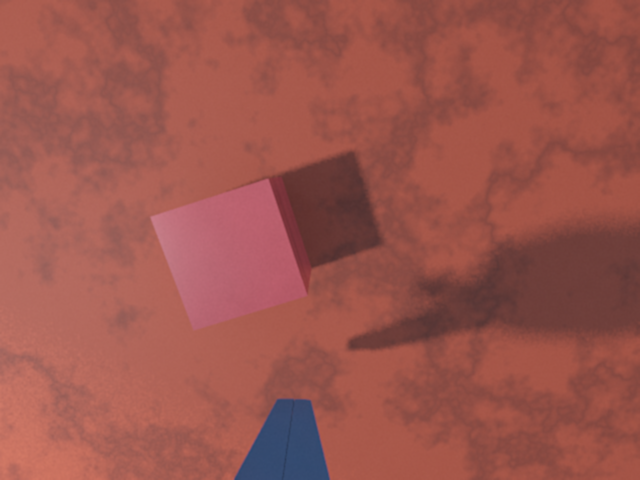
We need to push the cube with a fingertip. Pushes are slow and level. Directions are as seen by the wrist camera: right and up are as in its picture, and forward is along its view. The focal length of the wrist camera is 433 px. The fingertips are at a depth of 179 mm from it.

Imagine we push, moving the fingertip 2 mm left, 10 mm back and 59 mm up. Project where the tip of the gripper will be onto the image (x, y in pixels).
[288, 261]

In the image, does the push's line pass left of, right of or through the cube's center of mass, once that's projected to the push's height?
Right of it

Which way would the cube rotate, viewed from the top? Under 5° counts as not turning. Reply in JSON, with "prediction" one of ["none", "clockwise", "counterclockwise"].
{"prediction": "counterclockwise"}

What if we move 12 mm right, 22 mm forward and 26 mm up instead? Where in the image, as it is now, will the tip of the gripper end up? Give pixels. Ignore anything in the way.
[321, 330]

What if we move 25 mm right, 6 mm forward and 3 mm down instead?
[353, 405]

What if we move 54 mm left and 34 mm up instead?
[164, 322]

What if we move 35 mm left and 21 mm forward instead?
[221, 386]
